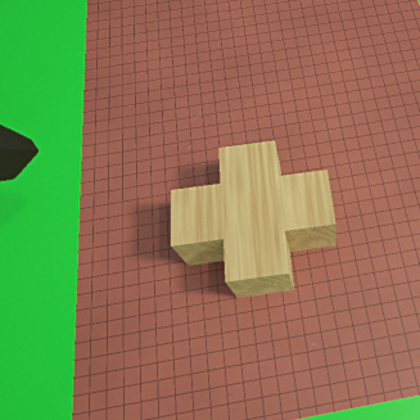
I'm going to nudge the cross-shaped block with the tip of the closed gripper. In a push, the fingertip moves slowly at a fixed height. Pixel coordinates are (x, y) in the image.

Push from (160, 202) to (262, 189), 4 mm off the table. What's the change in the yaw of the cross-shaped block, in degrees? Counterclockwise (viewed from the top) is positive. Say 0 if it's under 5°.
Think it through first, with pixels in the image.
In the image, it goes mostly right.
The center of mass is at (256, 218). Projected to the push's height, it's at (259, 227).
The push's line passes above the center of mass.
Pushing right, above the center of mass, turns it clockwise.
Answer: -28
